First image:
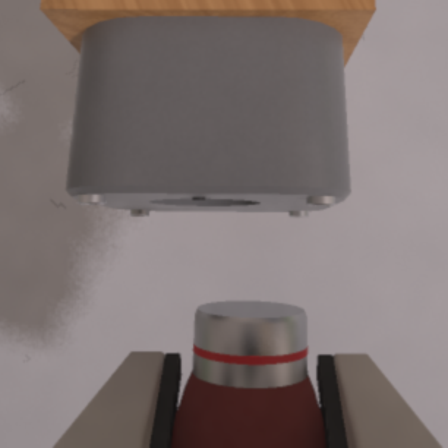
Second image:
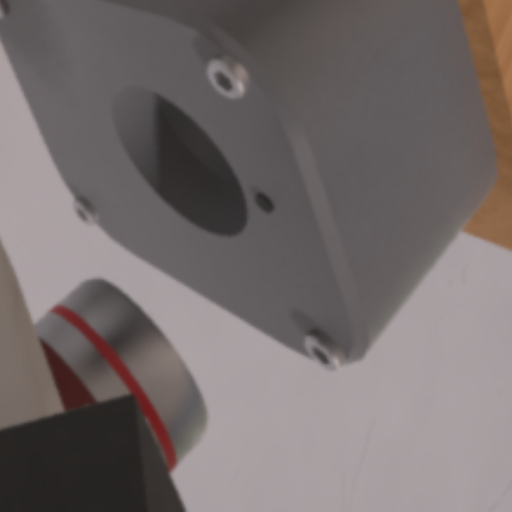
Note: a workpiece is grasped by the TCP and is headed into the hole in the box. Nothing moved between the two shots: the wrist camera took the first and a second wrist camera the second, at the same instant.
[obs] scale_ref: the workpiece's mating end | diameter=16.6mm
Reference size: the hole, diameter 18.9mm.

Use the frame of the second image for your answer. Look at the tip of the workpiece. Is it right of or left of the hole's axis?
Right
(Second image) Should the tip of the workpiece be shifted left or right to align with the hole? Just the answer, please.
Left
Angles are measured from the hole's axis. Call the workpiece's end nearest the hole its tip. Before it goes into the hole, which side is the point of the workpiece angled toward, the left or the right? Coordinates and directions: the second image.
It's angled toward the right.
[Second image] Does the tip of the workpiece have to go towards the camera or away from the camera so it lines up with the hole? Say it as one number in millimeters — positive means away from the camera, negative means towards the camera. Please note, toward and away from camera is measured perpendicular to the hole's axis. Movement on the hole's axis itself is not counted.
-0.6
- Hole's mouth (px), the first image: (205, 202)
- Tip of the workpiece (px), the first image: (250, 308)
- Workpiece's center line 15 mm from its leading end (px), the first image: (249, 425)
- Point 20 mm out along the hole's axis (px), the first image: (201, 334)
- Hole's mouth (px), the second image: (175, 161)
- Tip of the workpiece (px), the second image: (145, 351)
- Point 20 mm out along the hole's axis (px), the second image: (38, 289)
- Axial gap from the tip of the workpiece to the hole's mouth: 15.5 mm
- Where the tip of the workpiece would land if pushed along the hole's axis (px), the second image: (247, 242)
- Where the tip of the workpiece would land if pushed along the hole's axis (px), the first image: (251, 200)
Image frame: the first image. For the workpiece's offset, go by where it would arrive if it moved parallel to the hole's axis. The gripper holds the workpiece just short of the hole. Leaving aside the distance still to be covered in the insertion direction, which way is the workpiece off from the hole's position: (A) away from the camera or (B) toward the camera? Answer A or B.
B
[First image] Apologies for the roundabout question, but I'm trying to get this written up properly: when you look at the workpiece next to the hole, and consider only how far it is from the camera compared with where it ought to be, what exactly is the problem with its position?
It's too close to the camera
